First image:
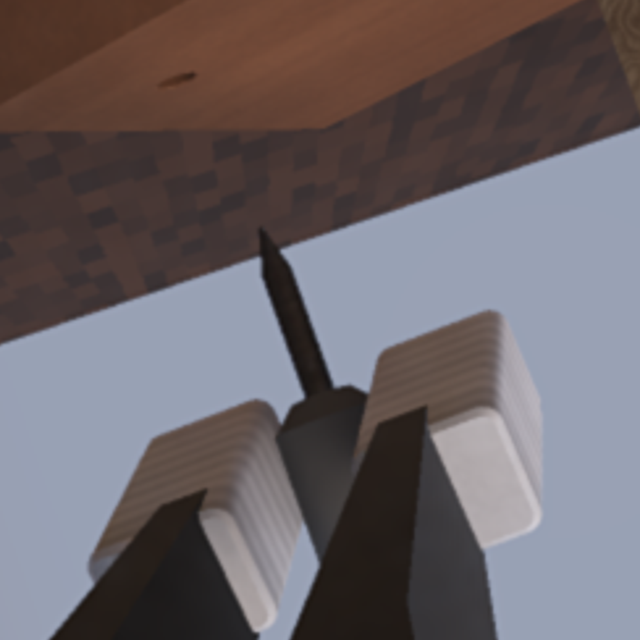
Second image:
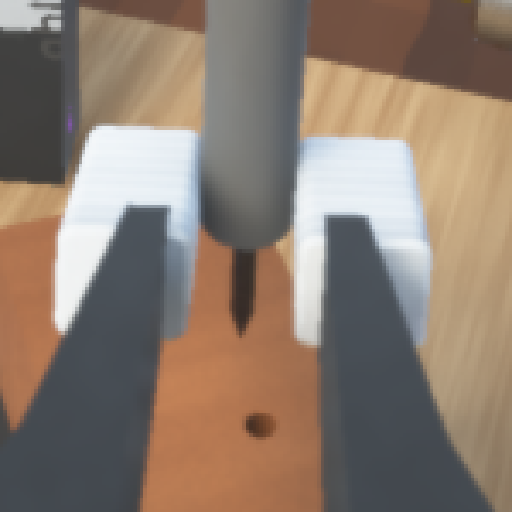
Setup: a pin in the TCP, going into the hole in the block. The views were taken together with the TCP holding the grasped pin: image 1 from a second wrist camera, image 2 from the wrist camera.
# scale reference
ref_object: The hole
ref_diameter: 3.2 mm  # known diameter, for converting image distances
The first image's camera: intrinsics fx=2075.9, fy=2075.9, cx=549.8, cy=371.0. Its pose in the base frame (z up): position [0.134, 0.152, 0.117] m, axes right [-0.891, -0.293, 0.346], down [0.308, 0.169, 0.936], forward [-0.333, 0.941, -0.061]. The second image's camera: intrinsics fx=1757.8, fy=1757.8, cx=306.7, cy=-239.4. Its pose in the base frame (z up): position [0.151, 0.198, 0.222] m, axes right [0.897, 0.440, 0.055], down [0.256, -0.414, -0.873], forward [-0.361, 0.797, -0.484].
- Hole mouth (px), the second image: (260, 424)
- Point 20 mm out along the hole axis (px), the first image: (262, 318)
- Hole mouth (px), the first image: (176, 81)
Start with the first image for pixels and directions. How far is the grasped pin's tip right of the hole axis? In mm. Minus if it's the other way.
2.3
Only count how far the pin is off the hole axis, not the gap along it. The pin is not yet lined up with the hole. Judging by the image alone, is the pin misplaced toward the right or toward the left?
Toward the right
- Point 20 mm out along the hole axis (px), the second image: (269, 281)
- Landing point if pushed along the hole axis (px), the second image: (235, 430)
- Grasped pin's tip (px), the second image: (240, 336)
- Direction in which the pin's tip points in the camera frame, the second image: [-0.06, 0.87, 0.49]
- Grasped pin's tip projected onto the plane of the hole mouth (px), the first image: (202, 67)
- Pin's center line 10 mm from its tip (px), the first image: (303, 348)
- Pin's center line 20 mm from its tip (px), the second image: (248, 182)
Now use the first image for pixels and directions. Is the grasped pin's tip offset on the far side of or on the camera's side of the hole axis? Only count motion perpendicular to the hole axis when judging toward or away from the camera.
Camera's side
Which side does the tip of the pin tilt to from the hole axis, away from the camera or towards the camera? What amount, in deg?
0°
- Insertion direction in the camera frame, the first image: [-0.35, -0.94, 0.06]
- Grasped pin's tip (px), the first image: (260, 227)
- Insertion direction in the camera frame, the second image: [-0.05, 0.87, 0.48]
